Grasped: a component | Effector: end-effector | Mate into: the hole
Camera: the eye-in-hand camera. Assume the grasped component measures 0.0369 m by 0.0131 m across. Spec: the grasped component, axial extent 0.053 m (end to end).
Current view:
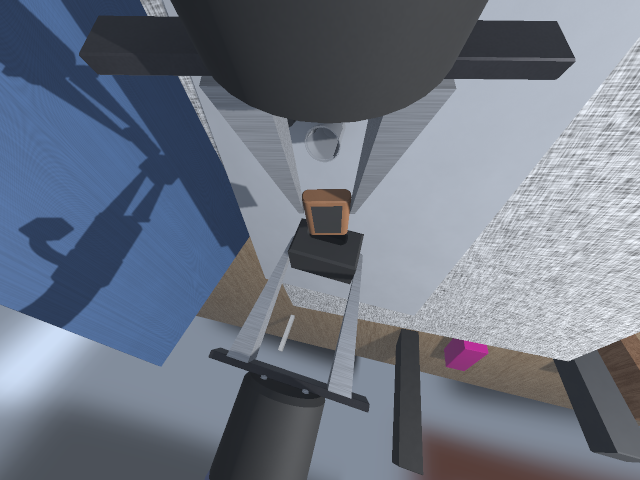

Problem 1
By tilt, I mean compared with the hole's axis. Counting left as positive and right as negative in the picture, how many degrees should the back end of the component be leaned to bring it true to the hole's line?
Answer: -4.3°

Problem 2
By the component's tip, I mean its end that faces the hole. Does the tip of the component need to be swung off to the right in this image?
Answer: No.

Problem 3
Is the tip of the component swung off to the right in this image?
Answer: Yes.

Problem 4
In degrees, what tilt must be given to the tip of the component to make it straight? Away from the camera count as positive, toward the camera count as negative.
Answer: -4.1°

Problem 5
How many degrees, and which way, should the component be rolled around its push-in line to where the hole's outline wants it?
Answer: 15.2° clockwise.
